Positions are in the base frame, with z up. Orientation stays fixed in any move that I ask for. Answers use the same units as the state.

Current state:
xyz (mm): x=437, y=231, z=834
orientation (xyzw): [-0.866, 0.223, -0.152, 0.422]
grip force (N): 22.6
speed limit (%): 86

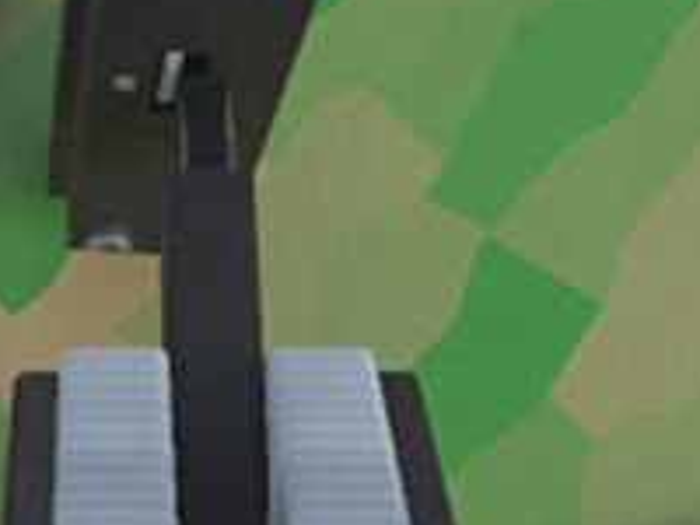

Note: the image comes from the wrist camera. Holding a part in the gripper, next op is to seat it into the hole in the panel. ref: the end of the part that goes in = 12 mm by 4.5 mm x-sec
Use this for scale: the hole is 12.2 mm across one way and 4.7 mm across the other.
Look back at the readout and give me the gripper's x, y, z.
x=437, y=231, z=834
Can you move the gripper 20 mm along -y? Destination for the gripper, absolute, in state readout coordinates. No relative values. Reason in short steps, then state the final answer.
Now at x=437, y=231, z=834
Move by x=0, y=-20, z=0
x: 437 + 0 = 437
y: 231 - 20 = 211
z: 834 + 0 = 834
Answer: x=437, y=211, z=834
